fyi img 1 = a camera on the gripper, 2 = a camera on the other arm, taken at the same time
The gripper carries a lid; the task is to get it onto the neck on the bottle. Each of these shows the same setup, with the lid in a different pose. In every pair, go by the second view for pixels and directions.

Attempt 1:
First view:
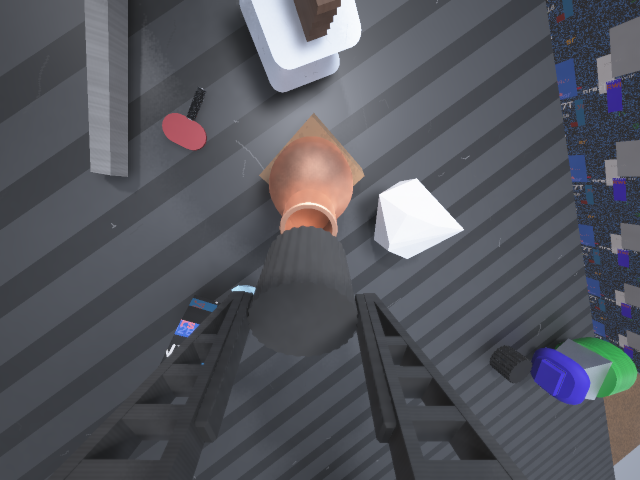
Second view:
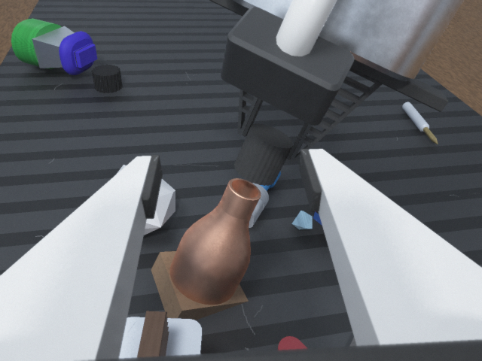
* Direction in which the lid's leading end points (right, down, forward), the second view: [-0.37, 0.80, 0.48]

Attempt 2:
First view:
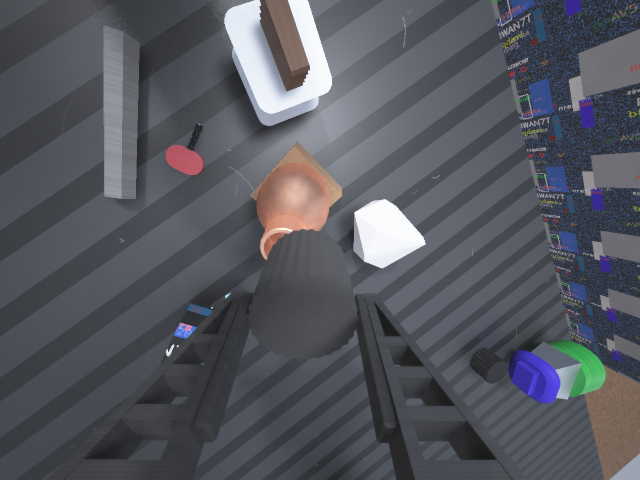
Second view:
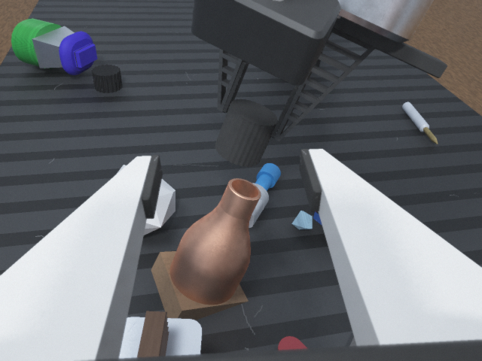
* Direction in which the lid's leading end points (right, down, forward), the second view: [-0.34, 0.77, 0.54]

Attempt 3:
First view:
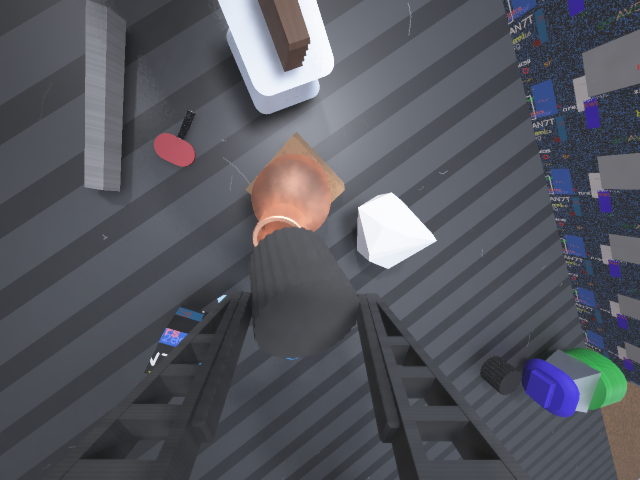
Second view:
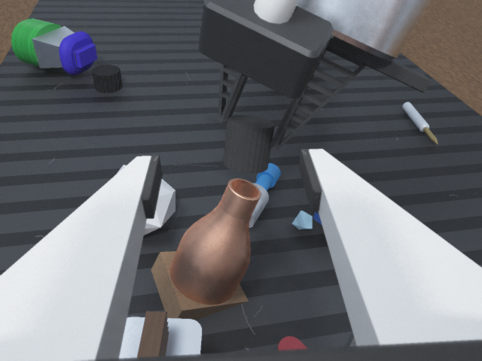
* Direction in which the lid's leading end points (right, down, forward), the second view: [-0.12, 0.91, 0.40]

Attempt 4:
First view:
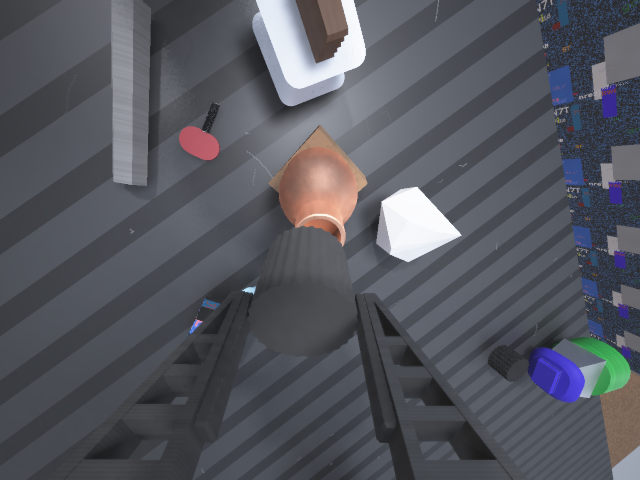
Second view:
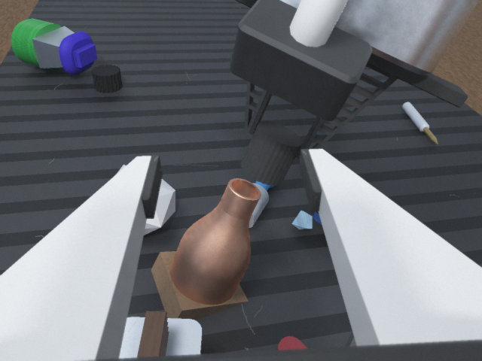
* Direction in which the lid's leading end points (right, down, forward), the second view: [-0.37, 0.80, 0.48]
